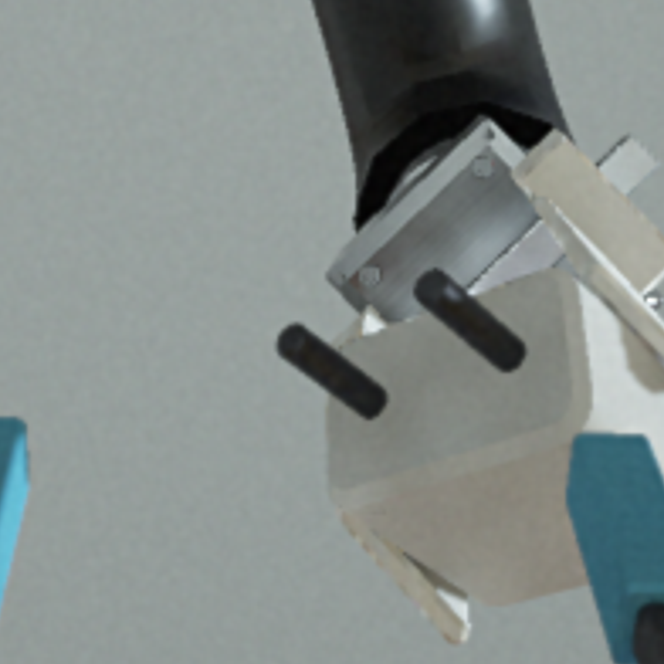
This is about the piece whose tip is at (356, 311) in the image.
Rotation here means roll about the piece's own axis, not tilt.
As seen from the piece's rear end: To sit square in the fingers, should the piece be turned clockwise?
Yes

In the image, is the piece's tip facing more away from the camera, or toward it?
Toward

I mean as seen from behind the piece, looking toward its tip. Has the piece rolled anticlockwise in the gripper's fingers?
Yes
